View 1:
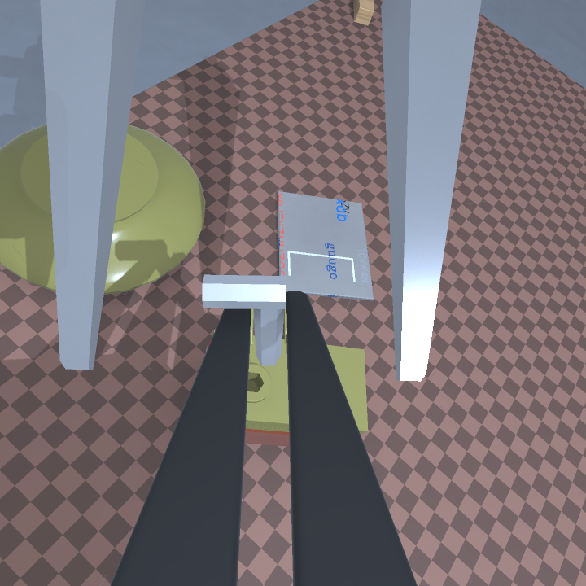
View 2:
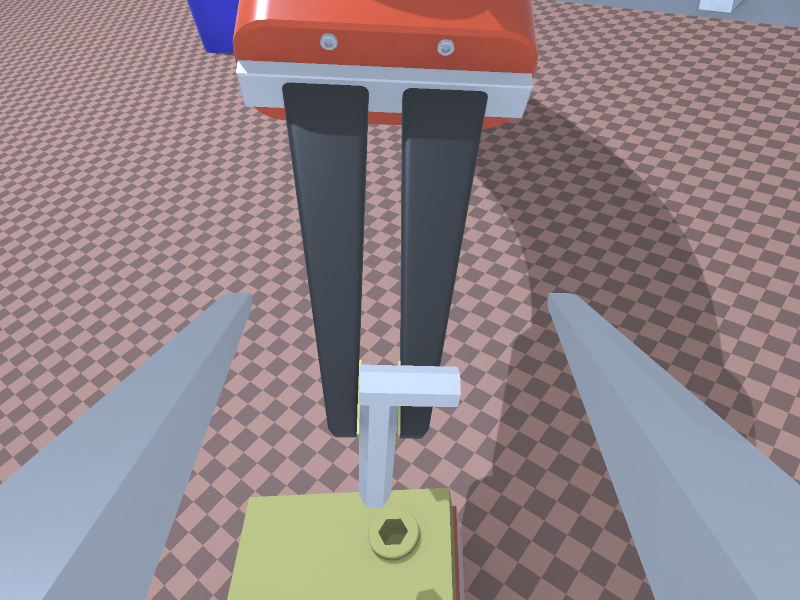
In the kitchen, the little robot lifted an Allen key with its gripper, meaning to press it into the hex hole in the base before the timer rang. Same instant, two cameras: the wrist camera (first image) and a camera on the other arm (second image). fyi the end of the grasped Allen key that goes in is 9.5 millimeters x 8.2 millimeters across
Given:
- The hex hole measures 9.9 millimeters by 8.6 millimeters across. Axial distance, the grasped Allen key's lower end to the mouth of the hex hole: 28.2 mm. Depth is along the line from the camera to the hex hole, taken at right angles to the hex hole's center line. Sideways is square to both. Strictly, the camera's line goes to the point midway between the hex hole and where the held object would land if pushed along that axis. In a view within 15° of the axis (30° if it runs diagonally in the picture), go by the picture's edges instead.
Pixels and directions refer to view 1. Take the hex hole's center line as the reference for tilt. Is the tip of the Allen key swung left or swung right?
It's swung right.
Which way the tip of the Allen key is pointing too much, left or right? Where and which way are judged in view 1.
It points too much to the right.
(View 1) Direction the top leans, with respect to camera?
Toward the camera.
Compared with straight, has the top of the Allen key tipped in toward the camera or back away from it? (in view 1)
It has tipped 6 degrees in toward the camera.
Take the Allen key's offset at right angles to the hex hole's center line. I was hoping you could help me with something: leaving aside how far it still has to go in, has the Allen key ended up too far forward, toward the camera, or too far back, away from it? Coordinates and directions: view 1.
back
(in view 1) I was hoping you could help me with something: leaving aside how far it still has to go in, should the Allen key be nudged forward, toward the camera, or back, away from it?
forward
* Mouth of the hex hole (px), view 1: (252,382)
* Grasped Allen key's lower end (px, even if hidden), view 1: (268,356)
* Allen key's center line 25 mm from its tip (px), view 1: (268,330)
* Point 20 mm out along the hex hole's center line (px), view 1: (261,367)
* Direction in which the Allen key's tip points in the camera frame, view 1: [-0.05, 0.46, 0.88]
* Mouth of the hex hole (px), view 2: (393,531)
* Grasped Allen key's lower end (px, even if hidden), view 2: (374,495)
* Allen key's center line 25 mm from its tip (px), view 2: (377,448)
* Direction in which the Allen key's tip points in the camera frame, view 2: [-0.05, 0.72, 0.70]
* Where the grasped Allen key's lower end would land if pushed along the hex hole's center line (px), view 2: (390,536)
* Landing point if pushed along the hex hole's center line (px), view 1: (254,378)
